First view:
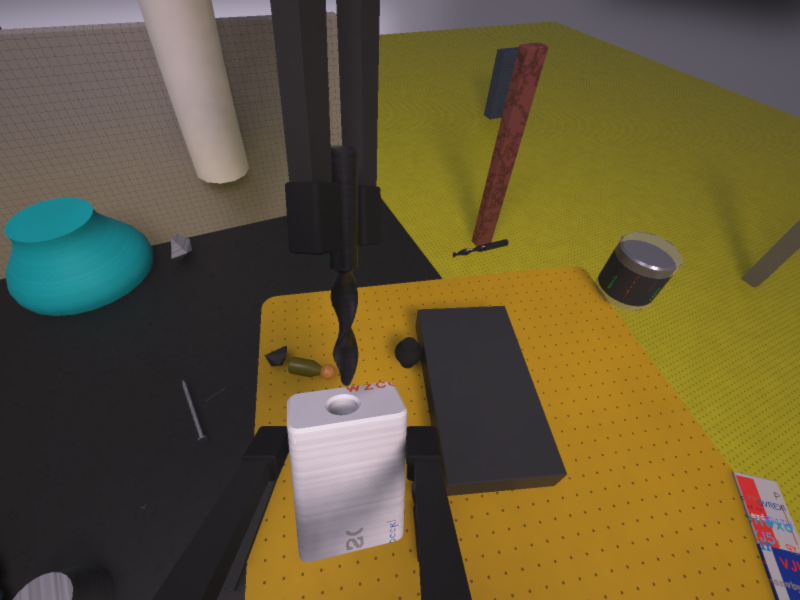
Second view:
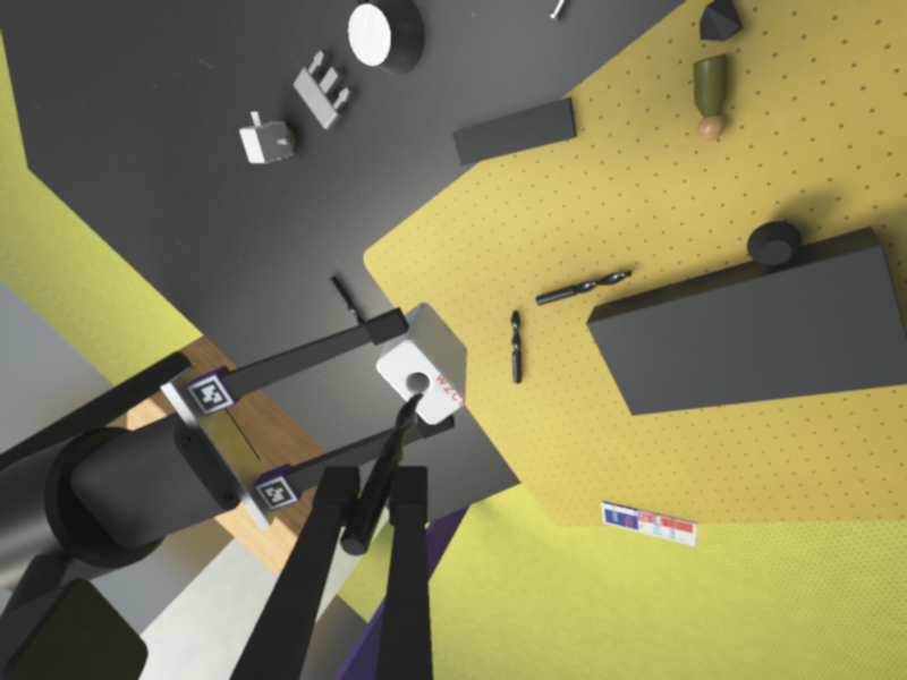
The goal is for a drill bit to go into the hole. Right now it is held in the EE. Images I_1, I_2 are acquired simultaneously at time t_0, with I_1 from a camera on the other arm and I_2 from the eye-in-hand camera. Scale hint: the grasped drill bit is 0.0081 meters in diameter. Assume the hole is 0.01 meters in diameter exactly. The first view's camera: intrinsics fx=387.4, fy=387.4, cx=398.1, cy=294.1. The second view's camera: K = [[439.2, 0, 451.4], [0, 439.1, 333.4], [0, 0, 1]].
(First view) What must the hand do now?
Swing the drill bit's rear end 8° to the far side, pivoting on its leading end. Move the drill bit 1 mm left and 1 mm to the far side. Then slide it straight in.
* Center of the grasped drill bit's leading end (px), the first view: (346, 378)
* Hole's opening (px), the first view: (343, 404)
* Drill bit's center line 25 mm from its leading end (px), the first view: (344, 311)
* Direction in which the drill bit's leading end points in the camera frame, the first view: [-0.04, 0.89, 0.45]
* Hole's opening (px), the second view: (418, 383)
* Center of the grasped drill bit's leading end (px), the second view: (415, 398)
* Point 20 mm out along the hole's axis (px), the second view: (412, 407)
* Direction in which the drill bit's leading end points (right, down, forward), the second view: [0.16, -0.42, 0.89]
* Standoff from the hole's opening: 10 mm
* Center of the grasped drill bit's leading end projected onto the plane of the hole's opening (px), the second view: (419, 386)
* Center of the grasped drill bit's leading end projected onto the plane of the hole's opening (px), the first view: (346, 405)
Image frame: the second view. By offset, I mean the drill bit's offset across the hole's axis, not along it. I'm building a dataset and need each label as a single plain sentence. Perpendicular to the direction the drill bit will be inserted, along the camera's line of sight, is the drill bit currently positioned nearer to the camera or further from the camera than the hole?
It is positioned further from the camera.
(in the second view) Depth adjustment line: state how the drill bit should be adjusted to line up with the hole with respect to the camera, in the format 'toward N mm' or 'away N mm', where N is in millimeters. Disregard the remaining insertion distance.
toward 1 mm
